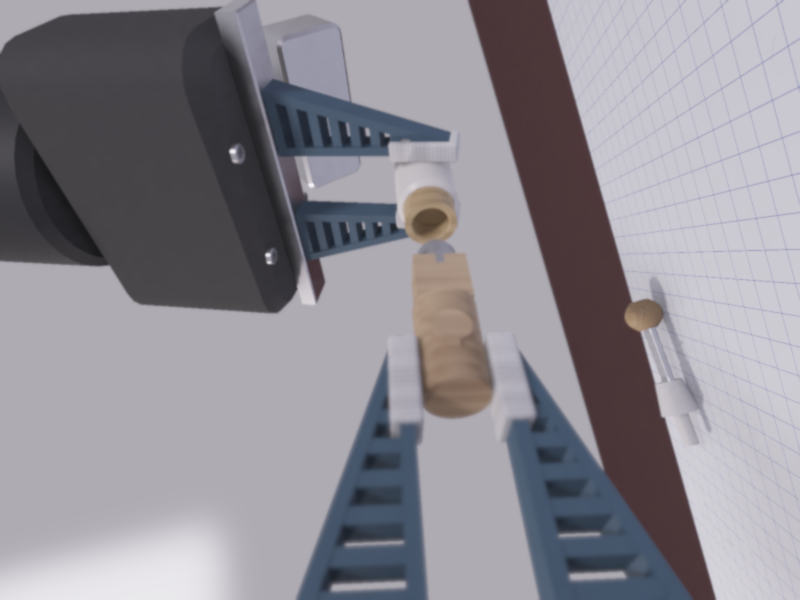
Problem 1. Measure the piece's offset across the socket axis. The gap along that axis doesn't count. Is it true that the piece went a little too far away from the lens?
No
